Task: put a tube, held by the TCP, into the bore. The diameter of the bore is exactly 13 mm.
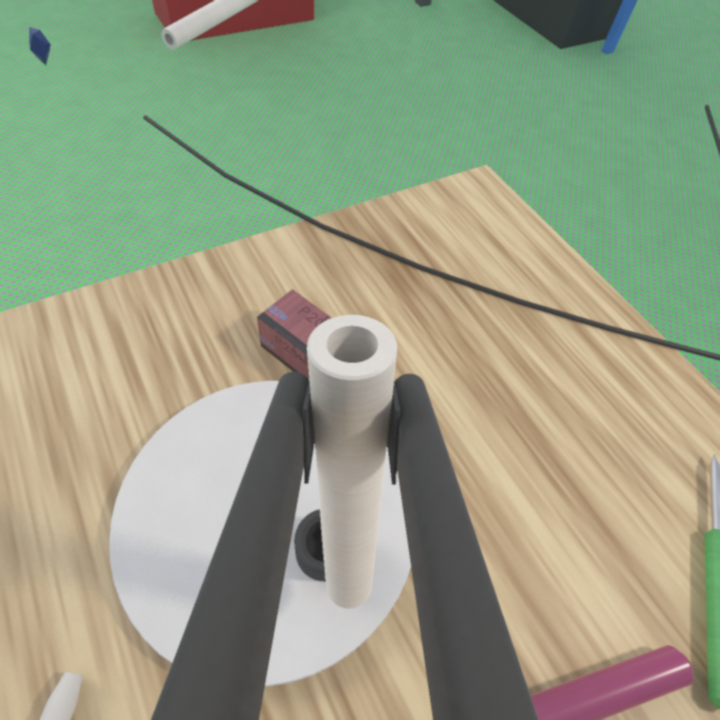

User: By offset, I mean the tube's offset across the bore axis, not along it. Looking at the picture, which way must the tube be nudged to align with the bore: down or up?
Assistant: Up
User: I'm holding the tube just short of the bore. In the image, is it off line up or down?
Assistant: down
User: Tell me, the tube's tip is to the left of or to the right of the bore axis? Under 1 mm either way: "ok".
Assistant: Right
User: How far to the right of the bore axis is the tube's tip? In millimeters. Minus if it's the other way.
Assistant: 6.7
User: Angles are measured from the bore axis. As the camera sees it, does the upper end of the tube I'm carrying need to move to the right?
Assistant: Yes
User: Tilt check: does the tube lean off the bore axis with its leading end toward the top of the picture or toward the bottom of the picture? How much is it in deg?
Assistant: Down, 9°
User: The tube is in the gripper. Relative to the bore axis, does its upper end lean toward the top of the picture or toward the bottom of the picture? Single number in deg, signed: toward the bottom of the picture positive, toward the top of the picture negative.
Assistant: -9
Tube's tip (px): (349, 584)
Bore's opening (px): (326, 539)
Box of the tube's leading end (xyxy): [326, 561, 371, 608]
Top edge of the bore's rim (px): (326, 518)
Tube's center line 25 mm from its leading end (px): (349, 548)
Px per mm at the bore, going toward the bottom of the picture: 3.3
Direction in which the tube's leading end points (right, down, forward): [-0.02, 0.67, 0.74]
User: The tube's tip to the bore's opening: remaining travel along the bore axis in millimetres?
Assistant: Unclear from nearly end-on: probably 8 to 26 mm. A side view would settle it.
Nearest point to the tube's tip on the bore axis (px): (327, 529)
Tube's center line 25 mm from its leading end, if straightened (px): (355, 564)
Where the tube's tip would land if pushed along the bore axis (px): (346, 591)
